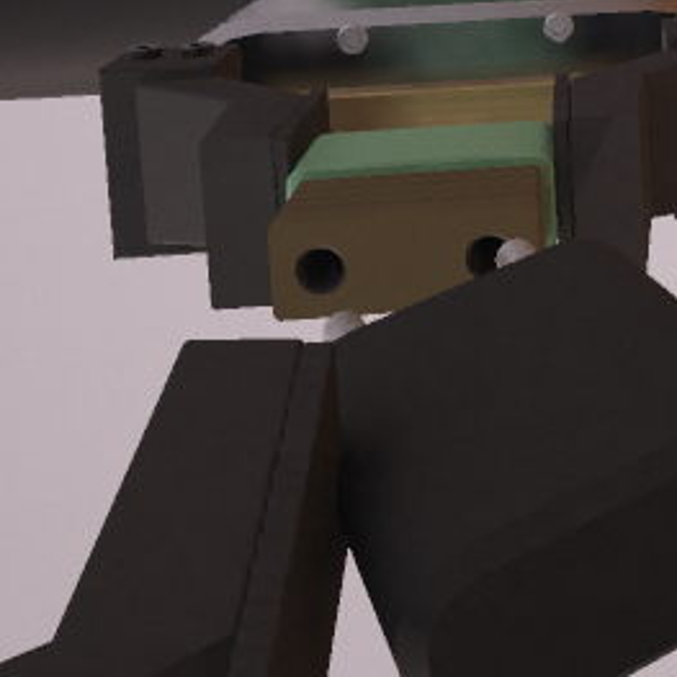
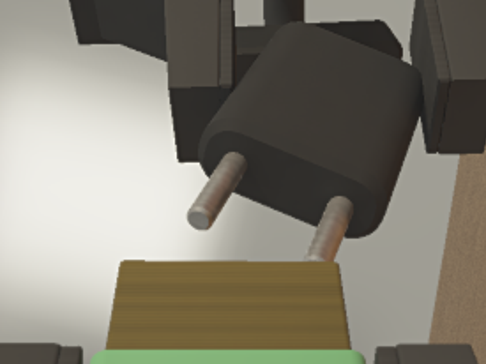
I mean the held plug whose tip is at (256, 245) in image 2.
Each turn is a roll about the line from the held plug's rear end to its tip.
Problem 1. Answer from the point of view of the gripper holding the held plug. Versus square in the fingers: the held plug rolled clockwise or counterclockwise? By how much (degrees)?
17 degrees counterclockwise

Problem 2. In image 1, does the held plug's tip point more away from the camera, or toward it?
away
